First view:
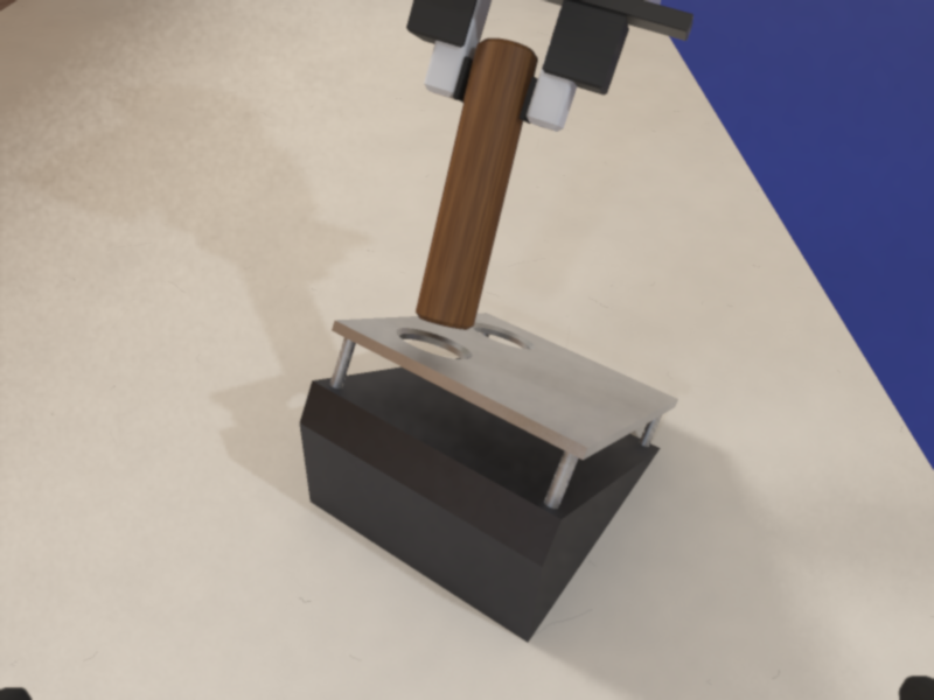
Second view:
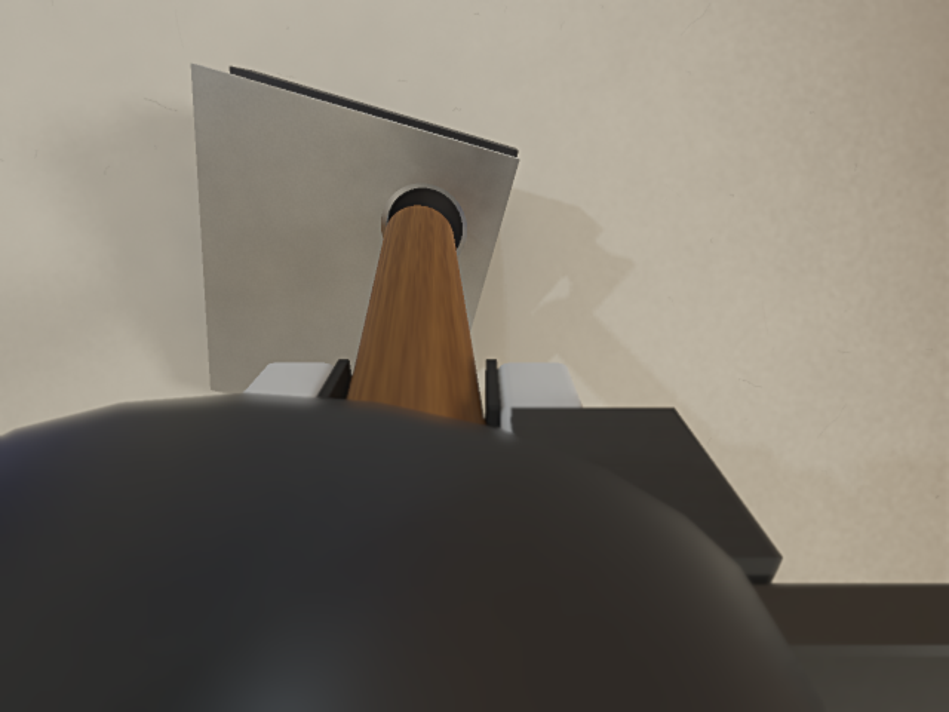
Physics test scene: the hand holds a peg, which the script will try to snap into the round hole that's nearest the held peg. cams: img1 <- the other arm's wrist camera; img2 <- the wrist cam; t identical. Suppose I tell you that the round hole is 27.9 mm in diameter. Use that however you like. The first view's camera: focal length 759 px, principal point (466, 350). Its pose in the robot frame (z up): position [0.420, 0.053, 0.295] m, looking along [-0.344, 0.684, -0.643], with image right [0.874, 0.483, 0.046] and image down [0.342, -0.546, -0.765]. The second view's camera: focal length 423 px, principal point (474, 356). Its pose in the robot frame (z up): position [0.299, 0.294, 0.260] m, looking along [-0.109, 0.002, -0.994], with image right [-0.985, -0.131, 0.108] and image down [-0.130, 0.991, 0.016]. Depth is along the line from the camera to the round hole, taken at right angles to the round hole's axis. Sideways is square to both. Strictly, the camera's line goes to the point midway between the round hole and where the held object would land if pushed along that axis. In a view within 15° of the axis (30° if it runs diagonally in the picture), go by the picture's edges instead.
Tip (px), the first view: (443, 323)
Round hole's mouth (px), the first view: (434, 343)
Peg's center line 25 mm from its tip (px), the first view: (458, 260)
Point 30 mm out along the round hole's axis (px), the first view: (458, 271)
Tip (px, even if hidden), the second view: (419, 238)
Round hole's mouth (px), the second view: (424, 229)
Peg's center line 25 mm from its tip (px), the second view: (418, 267)
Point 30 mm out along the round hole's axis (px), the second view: (411, 253)
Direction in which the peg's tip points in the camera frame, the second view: [-0.10, -0.57, 0.82]
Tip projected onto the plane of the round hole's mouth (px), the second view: (422, 232)
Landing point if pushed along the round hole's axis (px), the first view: (436, 343)
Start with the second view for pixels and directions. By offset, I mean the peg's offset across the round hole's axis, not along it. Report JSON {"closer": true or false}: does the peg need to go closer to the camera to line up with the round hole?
{"closer": true}
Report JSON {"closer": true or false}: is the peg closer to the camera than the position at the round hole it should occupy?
{"closer": false}
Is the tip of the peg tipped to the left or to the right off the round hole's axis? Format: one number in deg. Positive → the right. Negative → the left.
-8
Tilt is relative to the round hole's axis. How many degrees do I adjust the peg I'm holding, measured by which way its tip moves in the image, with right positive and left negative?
8°
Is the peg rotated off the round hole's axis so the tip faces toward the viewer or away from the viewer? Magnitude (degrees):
1° toward
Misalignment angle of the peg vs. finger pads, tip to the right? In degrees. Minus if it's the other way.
-6
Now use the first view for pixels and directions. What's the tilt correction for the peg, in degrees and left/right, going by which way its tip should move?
5° left
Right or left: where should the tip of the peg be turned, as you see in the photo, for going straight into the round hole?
left
